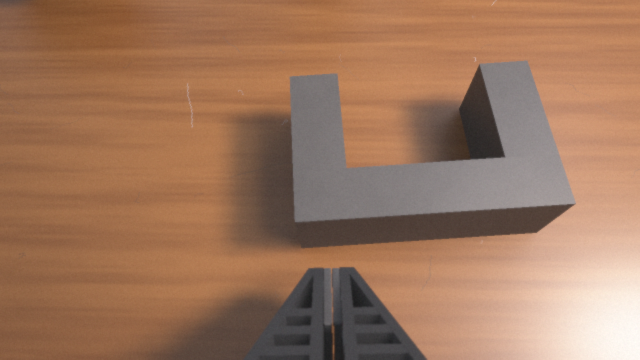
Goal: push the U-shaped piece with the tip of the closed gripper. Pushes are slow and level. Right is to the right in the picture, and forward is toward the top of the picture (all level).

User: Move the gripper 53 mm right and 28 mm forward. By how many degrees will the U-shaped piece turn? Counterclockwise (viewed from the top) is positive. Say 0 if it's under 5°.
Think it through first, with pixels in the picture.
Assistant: The push goes from [331, 287] to [489, 200].
In the picture, it goes mostly right.
The center of mass is at [416, 169]. Projected to the push's height, it's at [420, 158].
The push's line passes below the center of mass.
Pushing right, below the center of mass, turns it counterclockwise.
Answer: 9
